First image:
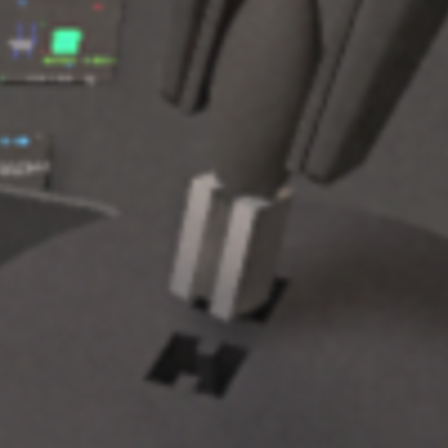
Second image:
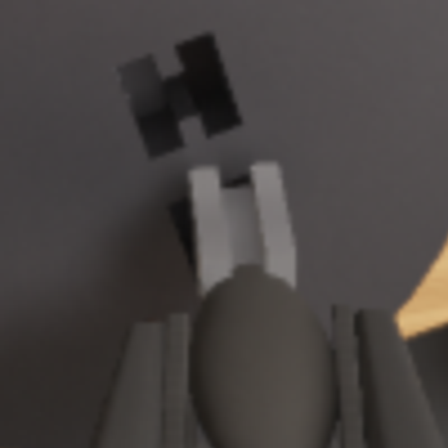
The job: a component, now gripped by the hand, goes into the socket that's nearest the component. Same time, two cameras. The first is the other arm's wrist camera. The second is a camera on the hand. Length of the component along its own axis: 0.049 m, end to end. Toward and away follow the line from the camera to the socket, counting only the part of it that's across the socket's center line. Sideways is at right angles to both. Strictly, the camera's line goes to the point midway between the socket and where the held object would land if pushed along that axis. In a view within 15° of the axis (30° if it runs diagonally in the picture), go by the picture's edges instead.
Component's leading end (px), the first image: [218, 297]
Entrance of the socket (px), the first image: [240, 293]
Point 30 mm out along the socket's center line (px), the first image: [242, 120]
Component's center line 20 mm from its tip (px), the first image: [246, 176]
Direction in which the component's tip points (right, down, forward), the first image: [-0.21, 0.81, 0.55]
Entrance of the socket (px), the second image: [227, 230]
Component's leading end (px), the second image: [234, 200]
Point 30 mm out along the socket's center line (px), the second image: [271, 335]
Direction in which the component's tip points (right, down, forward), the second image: [-0.10, -0.72, 0.68]
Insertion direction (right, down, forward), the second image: [-0.17, -0.53, 0.83]
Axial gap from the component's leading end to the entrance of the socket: 1.8 mm
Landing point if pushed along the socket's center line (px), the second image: [232, 195]
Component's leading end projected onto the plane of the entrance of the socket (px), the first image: [218, 306]
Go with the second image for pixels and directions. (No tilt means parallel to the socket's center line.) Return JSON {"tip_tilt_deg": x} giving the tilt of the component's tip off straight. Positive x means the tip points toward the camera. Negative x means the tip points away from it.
{"tip_tilt_deg": 12}
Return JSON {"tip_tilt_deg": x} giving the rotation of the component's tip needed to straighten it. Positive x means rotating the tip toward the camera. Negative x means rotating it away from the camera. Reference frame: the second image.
{"tip_tilt_deg": -12}
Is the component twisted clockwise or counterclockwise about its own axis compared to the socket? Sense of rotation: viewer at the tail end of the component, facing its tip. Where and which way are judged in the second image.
Clockwise
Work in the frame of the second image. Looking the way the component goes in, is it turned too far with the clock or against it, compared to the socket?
With it
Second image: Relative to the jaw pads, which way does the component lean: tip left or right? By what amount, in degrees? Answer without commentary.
6° left
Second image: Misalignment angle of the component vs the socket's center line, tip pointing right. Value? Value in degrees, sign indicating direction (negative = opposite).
9
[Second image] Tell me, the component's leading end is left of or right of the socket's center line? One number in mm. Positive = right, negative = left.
2.3
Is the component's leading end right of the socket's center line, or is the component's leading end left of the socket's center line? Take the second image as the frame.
Right
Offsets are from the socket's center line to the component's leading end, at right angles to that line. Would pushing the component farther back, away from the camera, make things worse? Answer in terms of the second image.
No
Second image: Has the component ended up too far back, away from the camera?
No
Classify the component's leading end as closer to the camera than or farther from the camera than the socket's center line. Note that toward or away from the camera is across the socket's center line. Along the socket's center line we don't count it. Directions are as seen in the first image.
Closer
